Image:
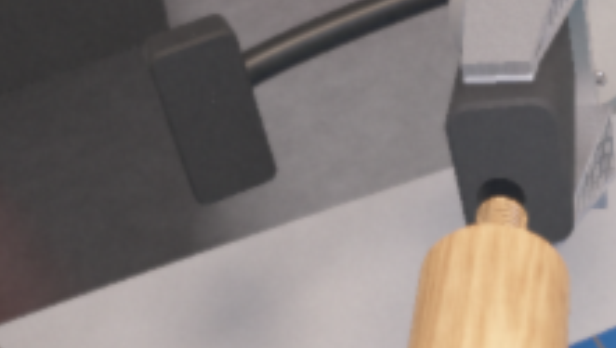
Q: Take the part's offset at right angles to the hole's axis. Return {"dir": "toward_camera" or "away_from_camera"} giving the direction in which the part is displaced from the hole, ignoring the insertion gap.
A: {"dir": "toward_camera"}
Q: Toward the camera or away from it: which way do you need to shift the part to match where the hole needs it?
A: Away
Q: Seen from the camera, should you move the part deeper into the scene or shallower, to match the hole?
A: Deeper
